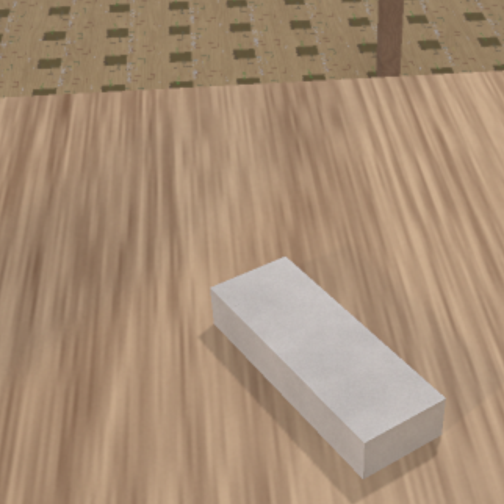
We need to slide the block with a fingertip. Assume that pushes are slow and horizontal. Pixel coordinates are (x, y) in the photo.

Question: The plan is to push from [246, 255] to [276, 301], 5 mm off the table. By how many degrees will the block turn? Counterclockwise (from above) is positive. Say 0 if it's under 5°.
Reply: 0
